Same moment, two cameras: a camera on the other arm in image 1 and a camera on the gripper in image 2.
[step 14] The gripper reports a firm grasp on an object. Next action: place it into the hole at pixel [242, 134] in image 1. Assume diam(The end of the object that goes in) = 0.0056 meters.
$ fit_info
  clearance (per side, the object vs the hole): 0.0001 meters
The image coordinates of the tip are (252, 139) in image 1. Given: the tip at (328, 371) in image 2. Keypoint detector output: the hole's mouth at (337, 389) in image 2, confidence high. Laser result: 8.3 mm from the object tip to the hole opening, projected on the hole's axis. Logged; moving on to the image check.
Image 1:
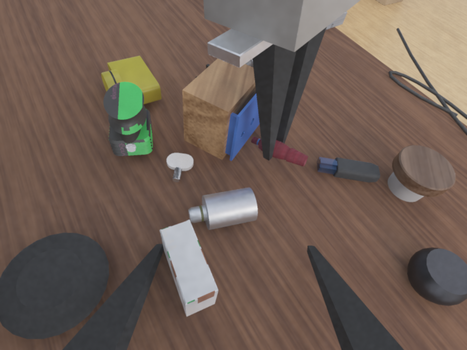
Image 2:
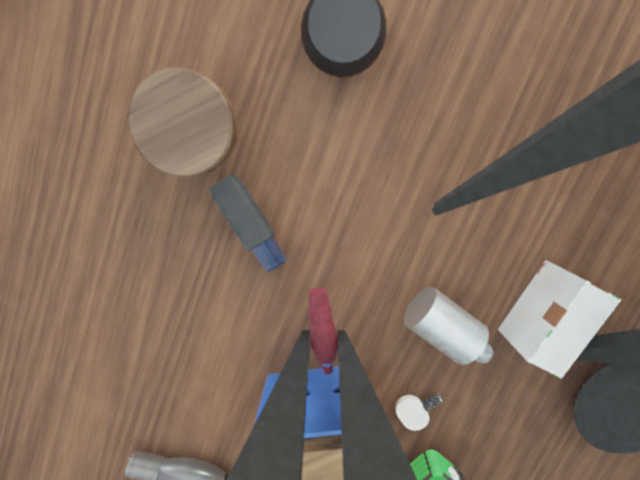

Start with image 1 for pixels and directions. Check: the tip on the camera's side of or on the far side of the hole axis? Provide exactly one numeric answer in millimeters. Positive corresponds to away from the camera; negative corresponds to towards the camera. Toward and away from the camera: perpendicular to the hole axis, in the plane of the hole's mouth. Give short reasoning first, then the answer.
Image 1: tip at (252, 139), hole at (242, 134)
Image 2: tip at (328, 371), hole at (337, 389)
Let g be the gap along the axis, d the offset away from image 1's camera, and s the offset downward in image 1
s ≈ 0.3 mm
In image 1 it looks 9.5 mm out along the axis: 0.97 g + 0.24 d = 9.5
In image 2 it looks -3.6 mm across the axis (right is positive): -0.61 d + 0.79 s = -3.6
Solving: g = 8.2 mm, d = 6.3 mm
Answer: 6.3
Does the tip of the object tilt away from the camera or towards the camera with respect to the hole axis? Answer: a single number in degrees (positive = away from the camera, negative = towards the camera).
6
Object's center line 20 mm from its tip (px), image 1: (274, 148)
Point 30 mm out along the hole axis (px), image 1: (275, 150)
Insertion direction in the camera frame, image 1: [-0.86, -0.46, 0.21]
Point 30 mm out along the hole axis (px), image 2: (329, 337)
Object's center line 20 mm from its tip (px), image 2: (323, 339)
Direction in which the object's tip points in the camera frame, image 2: [0.12, 0.93, 0.35]
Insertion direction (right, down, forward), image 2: [0.14, 0.96, 0.22]
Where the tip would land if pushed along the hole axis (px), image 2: (330, 384)
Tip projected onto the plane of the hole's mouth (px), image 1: (244, 135)
